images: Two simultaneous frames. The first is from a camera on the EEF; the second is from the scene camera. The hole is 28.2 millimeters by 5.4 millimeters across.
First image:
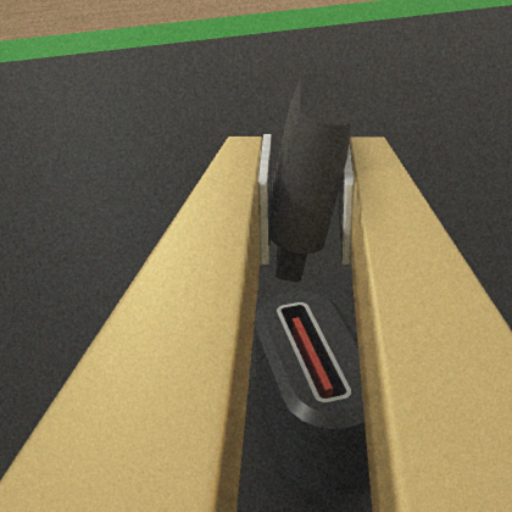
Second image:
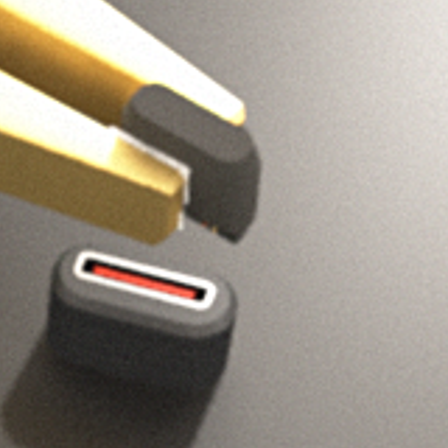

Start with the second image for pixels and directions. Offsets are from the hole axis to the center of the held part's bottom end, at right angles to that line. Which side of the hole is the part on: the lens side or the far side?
the far side
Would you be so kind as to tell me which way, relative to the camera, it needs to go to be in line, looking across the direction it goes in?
Toward the camera
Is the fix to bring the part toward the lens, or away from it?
Toward the lens, 1 mm.
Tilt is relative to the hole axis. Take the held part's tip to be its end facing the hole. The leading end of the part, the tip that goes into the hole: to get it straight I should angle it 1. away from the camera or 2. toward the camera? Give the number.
2
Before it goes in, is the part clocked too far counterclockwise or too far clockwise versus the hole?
clockwise
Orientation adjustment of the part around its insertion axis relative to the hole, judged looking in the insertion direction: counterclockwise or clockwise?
counterclockwise
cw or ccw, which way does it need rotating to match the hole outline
ccw
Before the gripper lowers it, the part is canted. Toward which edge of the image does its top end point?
Left
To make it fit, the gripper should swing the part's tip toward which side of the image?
Left
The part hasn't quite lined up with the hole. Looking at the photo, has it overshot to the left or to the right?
It has overshot to the right.
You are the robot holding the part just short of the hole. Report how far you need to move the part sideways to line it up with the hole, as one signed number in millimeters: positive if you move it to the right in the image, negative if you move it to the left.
-7 mm
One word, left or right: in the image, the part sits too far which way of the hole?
right
